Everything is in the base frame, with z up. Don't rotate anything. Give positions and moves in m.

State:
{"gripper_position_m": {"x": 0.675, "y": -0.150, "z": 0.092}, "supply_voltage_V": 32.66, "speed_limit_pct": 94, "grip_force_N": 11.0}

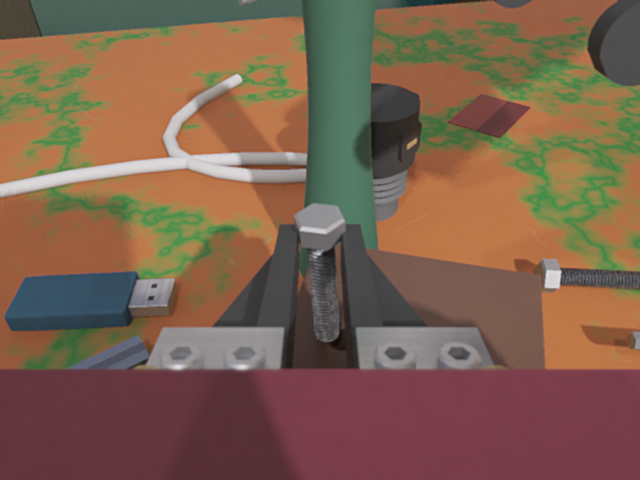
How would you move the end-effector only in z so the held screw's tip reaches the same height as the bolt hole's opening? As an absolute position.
{"x": 0.675, "y": -0.150, "z": 0.091}
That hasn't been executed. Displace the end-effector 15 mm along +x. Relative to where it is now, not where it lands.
{"x": 0.015, "y": 0.000, "z": 0.000}
